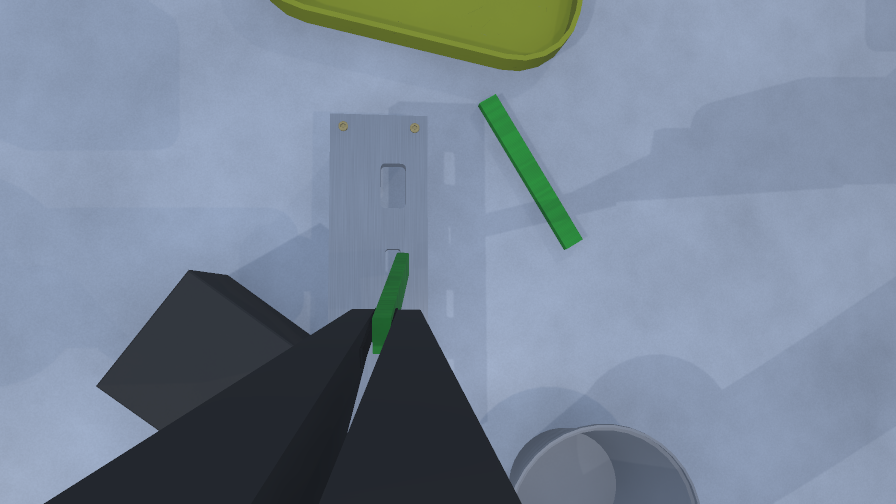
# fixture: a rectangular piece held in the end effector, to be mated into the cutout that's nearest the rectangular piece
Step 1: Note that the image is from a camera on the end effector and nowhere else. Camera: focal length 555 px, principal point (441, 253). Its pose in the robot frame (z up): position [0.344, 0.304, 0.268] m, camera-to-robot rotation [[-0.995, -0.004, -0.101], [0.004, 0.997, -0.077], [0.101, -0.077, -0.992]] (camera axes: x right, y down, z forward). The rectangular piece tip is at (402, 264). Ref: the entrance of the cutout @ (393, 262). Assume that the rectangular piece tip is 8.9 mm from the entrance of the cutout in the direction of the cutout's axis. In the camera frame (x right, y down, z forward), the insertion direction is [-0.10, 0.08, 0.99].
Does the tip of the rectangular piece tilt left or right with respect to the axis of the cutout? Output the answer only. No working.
Right
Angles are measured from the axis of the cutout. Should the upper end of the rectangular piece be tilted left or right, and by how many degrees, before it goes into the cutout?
Right, 5 degrees
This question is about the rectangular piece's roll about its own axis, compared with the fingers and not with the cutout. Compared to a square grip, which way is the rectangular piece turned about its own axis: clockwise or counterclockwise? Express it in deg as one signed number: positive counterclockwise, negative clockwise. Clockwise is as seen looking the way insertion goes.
0
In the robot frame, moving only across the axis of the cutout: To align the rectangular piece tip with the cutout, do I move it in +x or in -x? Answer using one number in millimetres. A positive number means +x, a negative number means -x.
+3.7
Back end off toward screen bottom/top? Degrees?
Toward screen bottom, 16°
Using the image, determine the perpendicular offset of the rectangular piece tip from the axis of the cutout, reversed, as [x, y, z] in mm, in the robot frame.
[3.7, -1.5, 0.0]
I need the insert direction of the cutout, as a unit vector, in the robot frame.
[0.00, 0.00, -1.00]
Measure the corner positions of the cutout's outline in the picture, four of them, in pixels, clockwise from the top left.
(385, 248), (400, 248), (400, 275), (385, 275)
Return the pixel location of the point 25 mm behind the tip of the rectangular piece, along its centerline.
(398, 279)
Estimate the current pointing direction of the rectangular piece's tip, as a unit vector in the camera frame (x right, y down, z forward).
[0.00, -0.20, 0.98]
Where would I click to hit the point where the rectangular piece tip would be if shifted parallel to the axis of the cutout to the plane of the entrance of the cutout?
(402, 265)
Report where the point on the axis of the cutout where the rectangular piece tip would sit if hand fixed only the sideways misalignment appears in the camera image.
(393, 260)
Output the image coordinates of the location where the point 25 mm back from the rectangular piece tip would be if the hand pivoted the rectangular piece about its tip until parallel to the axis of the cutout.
(405, 260)
